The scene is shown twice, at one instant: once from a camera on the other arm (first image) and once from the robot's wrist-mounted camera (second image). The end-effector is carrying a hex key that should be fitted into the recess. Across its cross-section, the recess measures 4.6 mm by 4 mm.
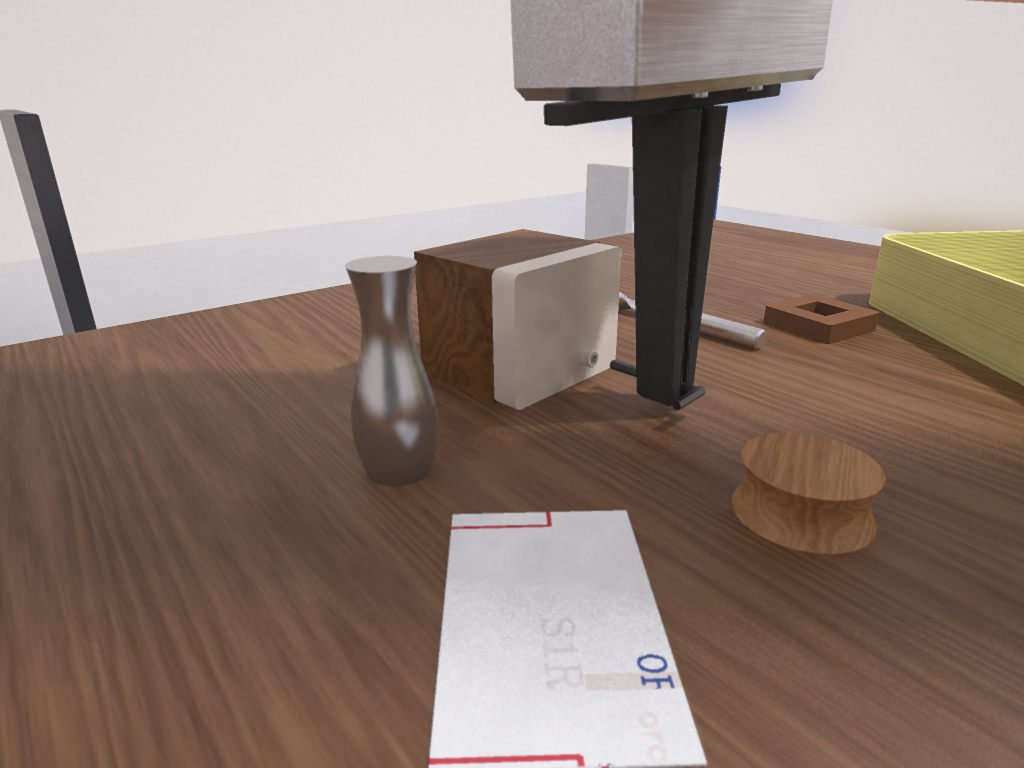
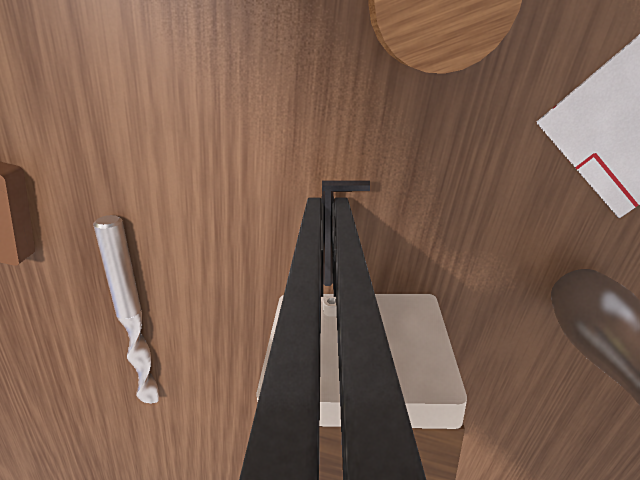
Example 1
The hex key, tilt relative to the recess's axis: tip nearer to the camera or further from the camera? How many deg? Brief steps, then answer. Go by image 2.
Tip at (327, 283)
30 mm back along its center line: (327, 218)
If it were straight, that would be at (324, 218)
The difference has a component of 0.2 px nearer to the camera
At about 1.18 px/mm, that's 0.2 / 1.18 = 0.2 mm
Its back end leans asin(0.2 / 30) = 0° that way
Final answer: 0°
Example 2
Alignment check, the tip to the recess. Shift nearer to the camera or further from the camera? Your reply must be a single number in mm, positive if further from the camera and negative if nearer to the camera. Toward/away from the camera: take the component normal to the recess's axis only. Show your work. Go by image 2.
Image 2: tip at (327, 283), recess at (331, 300)
Image 1: tip at (612, 363), recess at (593, 359)
Let g be the gap along the axis, d the offset away from image 2's camera, and s the offset to the right in image 2
s ≈ -1.4 mm
In image 2 it looks 7.1 mm out along the axis: 0.79 g + 0.62 d = 7.1
In image 1 it looks -0.5 mm across the axis (down is positive): 0.87 d + 0.5 s = -0.5
Solving: g = 8.8 mm, d = 0.2 mm
Final answer: -0.2
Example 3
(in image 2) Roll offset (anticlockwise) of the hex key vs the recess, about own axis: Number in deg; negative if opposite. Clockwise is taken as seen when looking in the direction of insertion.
3
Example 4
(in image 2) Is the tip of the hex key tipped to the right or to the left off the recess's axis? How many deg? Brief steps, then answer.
Tip at (327, 283)
30 mm back along its center line: (327, 218)
If it were straight, that would be at (324, 218)
The difference has a component of 3.2 px to the right
At about 2.66 px/mm, that's 3.2 / 2.66 = 1.2 mm
Its back end leans asin(1.2 / 30) = 2° that way, so its tip points to the left
Final answer: 2° left
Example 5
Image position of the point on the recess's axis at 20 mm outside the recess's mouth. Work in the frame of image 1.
(631, 371)
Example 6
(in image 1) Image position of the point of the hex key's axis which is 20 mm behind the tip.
(649, 376)
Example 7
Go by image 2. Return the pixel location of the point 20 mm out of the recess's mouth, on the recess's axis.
(330, 260)
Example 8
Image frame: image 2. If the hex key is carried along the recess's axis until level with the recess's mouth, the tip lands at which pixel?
(328, 300)
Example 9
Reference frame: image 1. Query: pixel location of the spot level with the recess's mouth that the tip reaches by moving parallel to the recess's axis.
(595, 359)
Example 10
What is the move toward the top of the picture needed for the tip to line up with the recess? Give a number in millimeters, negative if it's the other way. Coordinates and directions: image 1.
-0.5
